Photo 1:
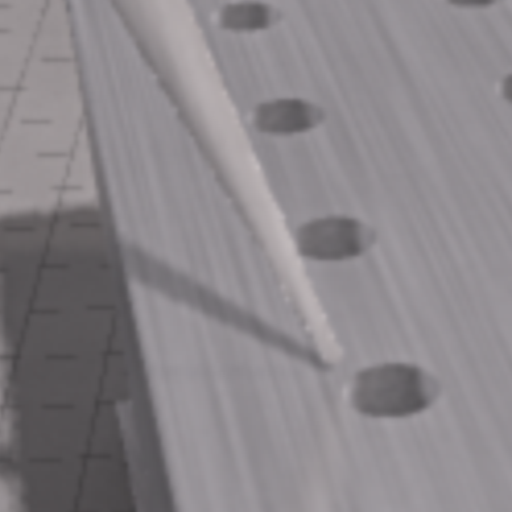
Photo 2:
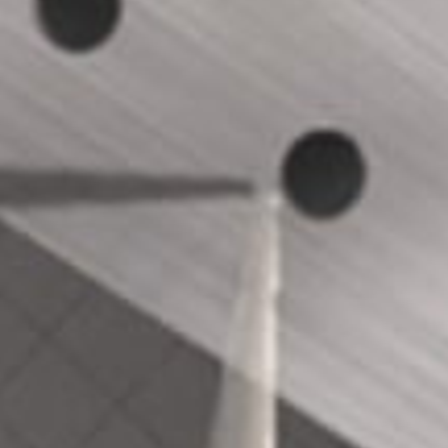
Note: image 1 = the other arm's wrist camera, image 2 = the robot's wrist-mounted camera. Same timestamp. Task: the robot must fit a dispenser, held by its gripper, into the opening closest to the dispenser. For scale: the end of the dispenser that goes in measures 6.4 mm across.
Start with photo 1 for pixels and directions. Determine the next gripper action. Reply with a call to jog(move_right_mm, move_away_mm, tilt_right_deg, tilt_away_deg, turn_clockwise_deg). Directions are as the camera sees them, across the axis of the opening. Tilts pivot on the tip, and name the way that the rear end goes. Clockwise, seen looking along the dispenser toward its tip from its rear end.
jog(4.0, -2.3, 17, 8, 0)
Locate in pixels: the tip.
[333, 357]
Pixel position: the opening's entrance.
[391, 390]
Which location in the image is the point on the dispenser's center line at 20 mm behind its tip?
[223, 144]
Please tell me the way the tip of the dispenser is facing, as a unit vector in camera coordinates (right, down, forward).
[0.26, 0.64, 0.72]
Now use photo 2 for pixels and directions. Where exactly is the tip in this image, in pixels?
[269, 199]
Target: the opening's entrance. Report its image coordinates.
[323, 175]
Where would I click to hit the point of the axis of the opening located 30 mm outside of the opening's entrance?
[353, 270]
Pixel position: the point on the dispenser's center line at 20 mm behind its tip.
[252, 345]
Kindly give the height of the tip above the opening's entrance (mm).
1.6
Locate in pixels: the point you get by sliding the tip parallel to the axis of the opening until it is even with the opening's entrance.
[268, 194]
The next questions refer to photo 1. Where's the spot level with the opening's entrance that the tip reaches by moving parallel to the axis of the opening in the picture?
[335, 376]
